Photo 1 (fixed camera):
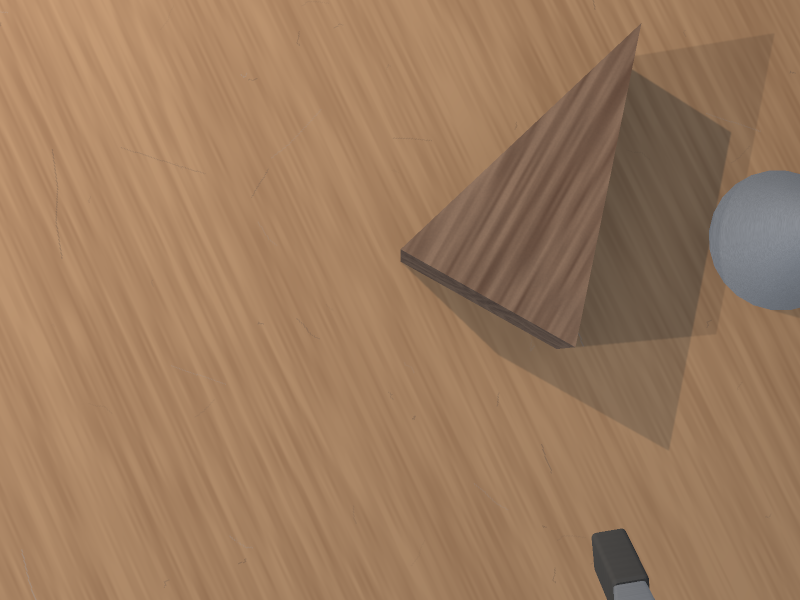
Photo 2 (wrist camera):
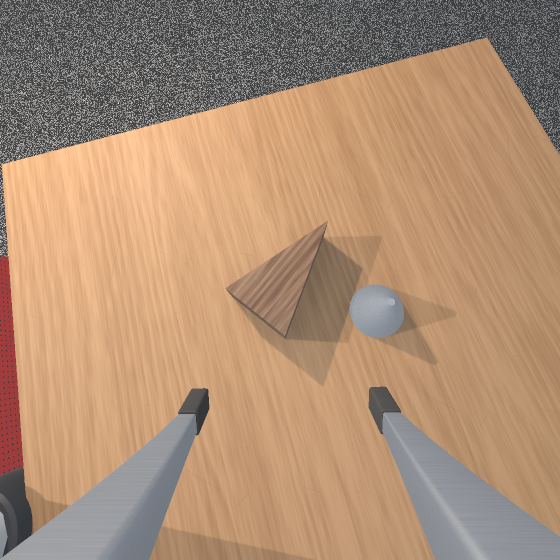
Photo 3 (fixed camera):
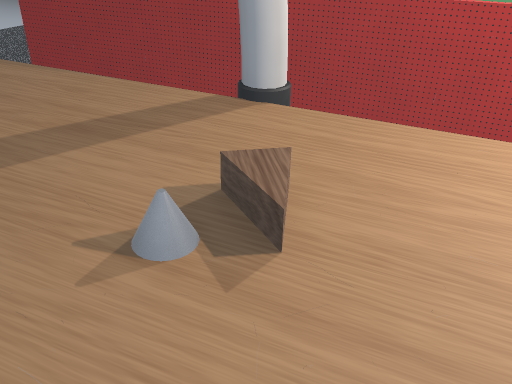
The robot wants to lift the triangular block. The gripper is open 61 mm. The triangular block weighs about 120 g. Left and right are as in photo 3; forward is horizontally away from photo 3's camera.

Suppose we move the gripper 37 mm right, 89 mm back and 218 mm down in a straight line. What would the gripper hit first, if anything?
The triangular block
